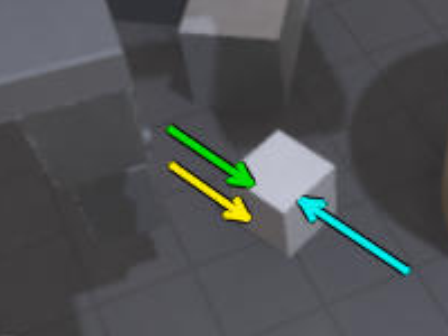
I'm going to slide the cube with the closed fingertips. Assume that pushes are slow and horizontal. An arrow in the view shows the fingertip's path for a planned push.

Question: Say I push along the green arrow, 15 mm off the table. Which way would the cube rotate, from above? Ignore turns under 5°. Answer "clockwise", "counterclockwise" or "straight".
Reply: counterclockwise
